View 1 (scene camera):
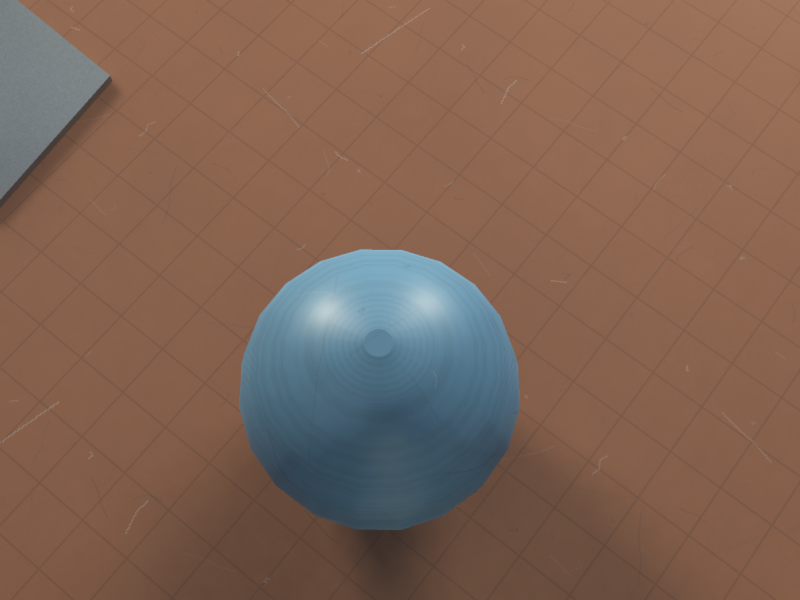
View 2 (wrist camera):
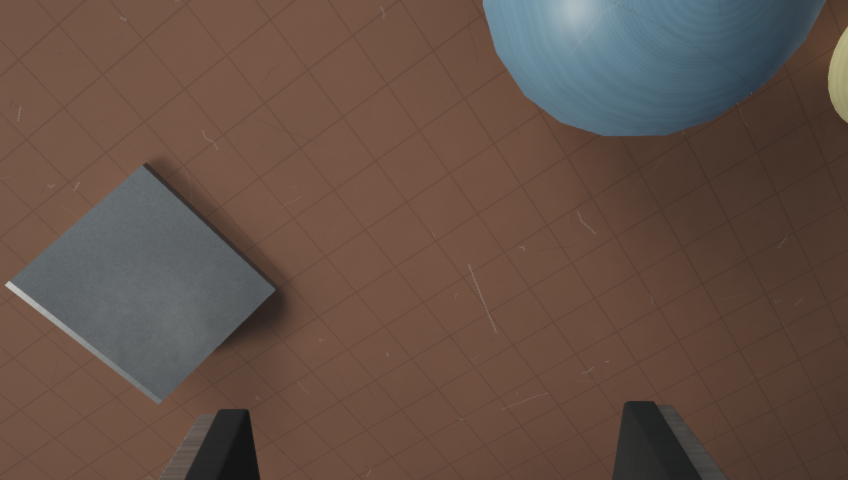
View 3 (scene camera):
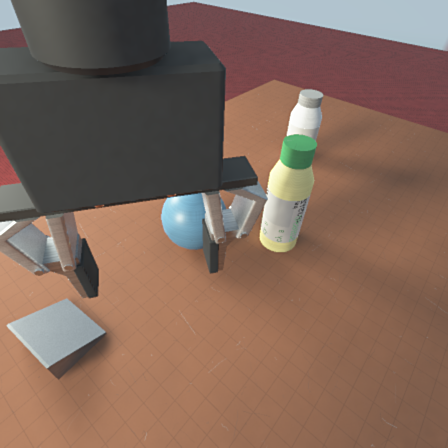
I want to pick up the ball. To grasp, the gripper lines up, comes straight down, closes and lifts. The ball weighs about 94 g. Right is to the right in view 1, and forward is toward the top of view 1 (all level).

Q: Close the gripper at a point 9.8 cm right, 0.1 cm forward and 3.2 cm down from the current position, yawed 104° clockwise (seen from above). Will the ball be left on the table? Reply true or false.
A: false
